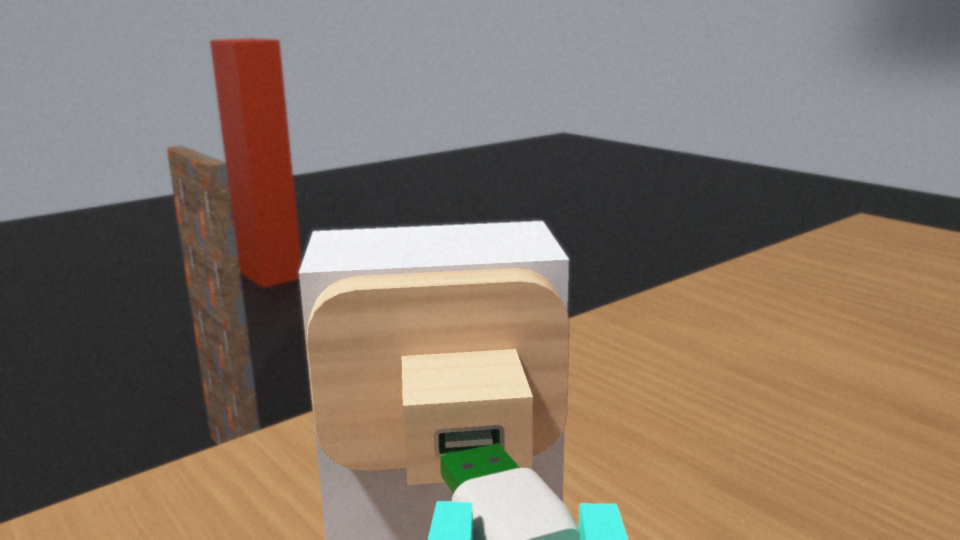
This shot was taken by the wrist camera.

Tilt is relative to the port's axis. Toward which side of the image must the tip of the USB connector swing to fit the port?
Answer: Right
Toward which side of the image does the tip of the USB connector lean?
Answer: Left
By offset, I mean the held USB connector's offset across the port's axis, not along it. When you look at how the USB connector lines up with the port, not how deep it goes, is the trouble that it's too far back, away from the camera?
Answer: No
